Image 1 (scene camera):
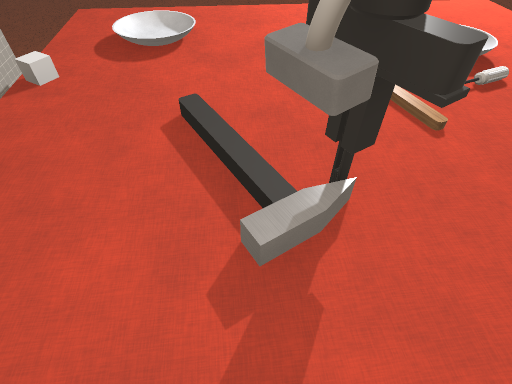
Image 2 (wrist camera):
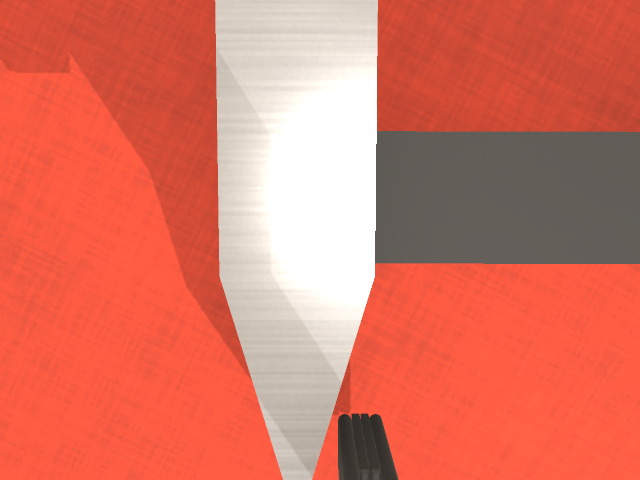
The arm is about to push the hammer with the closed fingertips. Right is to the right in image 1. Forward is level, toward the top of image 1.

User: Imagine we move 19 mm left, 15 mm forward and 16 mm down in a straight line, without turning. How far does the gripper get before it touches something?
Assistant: About 13 mm
